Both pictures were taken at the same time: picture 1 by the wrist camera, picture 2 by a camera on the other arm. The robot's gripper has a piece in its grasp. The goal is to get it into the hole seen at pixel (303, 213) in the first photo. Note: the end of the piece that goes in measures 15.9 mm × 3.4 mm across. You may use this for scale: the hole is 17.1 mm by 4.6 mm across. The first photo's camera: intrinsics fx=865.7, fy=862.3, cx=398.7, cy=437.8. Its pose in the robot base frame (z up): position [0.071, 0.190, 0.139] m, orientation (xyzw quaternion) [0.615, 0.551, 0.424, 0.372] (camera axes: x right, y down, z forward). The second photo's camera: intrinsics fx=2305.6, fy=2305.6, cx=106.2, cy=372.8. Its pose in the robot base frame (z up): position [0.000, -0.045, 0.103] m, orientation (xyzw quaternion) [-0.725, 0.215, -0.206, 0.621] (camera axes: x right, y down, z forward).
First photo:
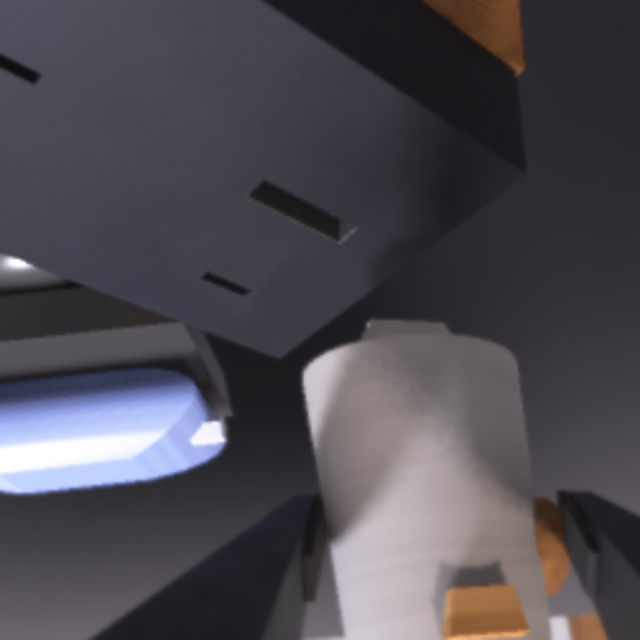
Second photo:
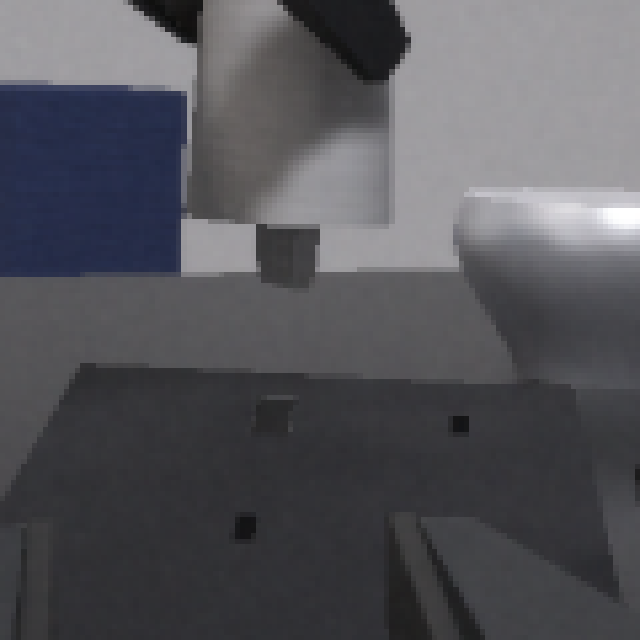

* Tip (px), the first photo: (404, 324)
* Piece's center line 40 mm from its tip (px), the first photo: (440, 565)
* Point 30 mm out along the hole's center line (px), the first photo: (297, 381)
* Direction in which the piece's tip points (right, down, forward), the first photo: [-0.13, -0.93, 0.36]
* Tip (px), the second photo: (284, 285)
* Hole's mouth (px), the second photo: (272, 415)
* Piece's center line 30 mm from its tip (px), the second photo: (293, 59)
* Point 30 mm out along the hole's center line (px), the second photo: (280, 182)
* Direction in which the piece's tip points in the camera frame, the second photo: [-0.03, 0.99, 0.13]
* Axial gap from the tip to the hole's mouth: 12.4 mm
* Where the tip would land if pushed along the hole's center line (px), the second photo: (281, 374)
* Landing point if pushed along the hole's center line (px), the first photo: (402, 262)
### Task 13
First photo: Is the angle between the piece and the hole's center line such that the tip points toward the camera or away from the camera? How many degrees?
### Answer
Toward, 5 deg
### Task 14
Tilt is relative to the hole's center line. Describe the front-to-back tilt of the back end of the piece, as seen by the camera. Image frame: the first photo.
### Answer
Leaning away from the camera
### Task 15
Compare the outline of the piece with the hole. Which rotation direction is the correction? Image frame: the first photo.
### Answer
Clockwise
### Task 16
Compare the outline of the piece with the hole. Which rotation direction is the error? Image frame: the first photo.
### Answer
Counterclockwise
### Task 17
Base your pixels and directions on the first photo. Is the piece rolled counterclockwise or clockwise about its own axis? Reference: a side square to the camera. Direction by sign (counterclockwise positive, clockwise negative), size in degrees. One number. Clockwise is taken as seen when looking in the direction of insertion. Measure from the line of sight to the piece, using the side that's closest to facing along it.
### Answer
-22
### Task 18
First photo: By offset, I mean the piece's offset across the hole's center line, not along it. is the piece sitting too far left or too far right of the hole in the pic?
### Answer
too far right
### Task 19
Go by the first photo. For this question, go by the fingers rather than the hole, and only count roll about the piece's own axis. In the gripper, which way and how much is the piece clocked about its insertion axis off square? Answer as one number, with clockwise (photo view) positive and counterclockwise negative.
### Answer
18°
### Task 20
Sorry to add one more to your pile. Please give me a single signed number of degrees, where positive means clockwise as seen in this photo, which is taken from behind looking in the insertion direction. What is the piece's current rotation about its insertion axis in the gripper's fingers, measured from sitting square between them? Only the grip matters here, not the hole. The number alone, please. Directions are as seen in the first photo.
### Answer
18
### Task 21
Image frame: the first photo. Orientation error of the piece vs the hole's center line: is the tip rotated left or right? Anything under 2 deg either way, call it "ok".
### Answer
Left
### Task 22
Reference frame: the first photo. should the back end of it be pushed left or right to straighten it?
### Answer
left
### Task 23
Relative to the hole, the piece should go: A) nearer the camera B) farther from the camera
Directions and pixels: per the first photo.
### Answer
A
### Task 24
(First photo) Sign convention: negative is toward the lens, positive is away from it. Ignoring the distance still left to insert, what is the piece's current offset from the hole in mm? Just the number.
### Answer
12.1
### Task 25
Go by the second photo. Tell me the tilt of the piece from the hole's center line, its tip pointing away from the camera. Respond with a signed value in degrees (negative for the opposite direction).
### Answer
-8
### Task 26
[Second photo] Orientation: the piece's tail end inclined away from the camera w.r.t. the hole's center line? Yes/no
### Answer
Yes
